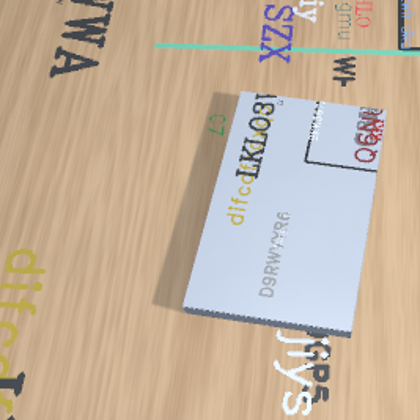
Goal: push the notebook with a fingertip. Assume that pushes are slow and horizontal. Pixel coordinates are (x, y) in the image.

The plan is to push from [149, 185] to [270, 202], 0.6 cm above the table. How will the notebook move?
It slides along with almost no turn.
